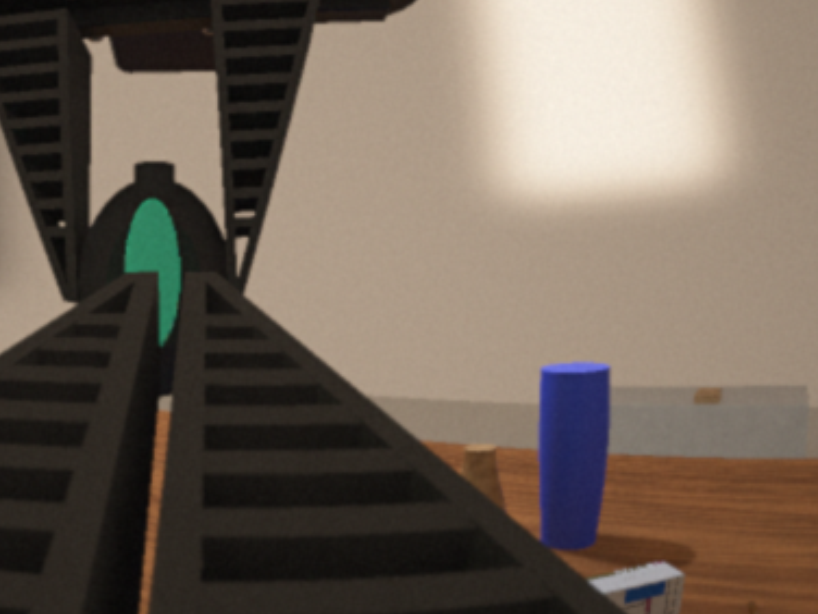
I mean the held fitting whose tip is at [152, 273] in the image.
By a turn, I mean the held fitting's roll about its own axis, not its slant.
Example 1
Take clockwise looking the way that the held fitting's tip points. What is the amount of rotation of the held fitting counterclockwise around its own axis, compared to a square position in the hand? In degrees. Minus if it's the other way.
2
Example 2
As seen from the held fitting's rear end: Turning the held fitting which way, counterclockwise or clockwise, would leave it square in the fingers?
clockwise
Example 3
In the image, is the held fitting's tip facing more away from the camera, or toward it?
toward
